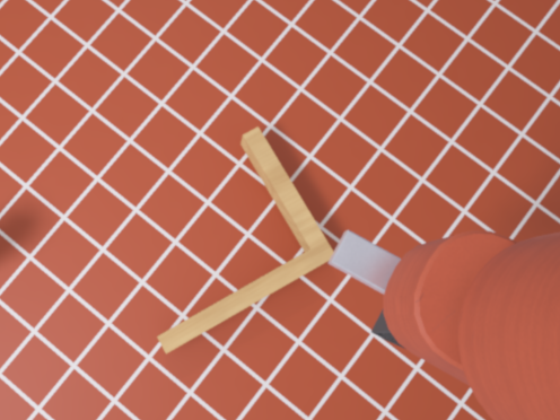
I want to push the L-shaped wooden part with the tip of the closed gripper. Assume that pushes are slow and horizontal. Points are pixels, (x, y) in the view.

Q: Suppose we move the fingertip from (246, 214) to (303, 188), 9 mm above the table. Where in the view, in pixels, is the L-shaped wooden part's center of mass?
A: (261, 251)

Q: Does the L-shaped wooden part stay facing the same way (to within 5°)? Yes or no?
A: No
